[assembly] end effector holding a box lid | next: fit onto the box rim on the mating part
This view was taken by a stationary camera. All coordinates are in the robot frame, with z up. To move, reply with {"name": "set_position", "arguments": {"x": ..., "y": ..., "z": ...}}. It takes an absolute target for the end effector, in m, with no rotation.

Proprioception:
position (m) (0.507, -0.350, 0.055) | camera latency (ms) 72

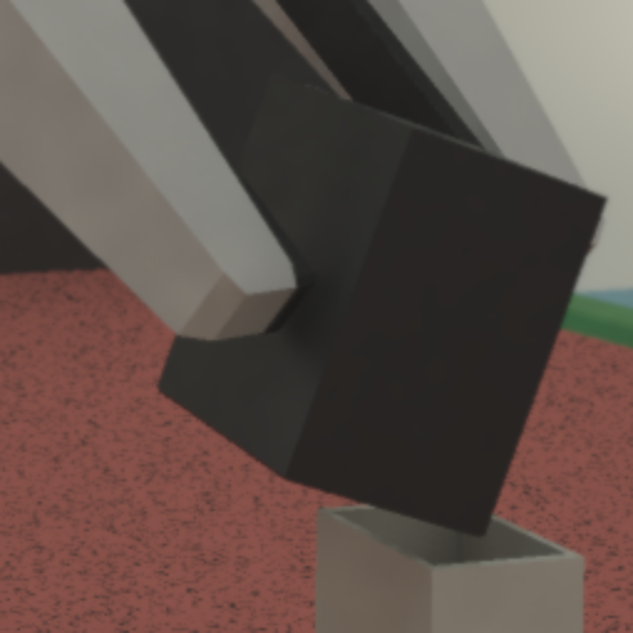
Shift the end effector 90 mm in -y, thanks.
{"name": "set_position", "arguments": {"x": 0.507, "y": -0.440, "z": 0.055}}
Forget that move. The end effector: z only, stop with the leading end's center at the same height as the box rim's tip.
{"name": "set_position", "arguments": {"x": 0.507, "y": -0.350, "z": 0.049}}
